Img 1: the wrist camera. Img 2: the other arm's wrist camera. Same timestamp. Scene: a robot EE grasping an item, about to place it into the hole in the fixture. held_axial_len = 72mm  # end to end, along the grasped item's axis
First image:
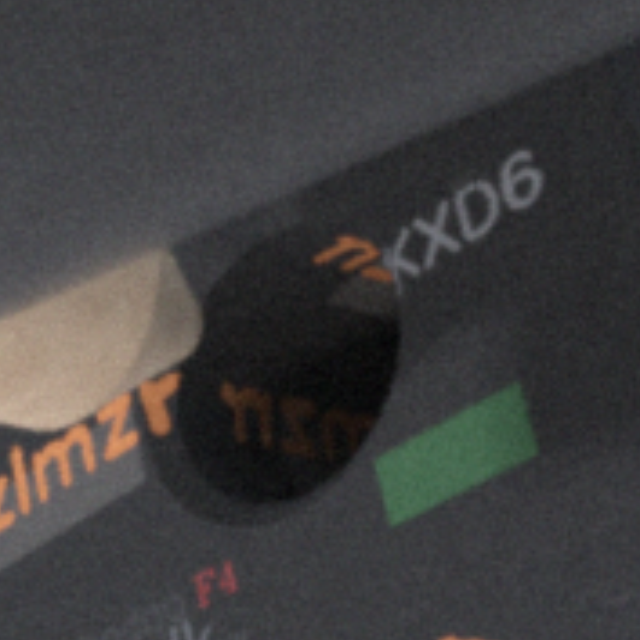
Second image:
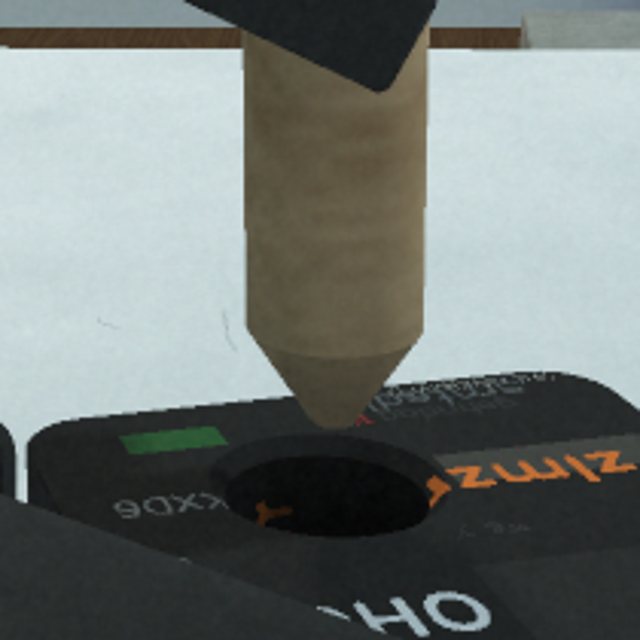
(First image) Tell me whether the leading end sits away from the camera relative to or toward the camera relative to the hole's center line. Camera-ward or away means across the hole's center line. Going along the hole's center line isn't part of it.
away

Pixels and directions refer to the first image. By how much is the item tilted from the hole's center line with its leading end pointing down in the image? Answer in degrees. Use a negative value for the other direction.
0

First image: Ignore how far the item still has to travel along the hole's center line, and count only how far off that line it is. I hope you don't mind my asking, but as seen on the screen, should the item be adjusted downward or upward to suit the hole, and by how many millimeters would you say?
Downward, 0.7 mm

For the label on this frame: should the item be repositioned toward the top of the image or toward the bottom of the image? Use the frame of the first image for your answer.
Bottom

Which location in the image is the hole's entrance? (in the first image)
[263, 361]

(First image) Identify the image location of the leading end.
[179, 330]

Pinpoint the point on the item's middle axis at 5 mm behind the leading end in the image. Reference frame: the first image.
[119, 316]

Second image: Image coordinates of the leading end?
[333, 420]

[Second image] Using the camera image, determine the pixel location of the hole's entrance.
[326, 482]

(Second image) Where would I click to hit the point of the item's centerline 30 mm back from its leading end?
[334, 107]

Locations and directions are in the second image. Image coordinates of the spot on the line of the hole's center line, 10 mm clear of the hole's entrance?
[327, 384]

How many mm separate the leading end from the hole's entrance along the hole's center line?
6.8 mm

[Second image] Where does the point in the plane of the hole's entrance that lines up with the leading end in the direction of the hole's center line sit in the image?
[332, 487]

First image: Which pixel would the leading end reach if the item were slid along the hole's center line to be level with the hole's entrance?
[258, 349]
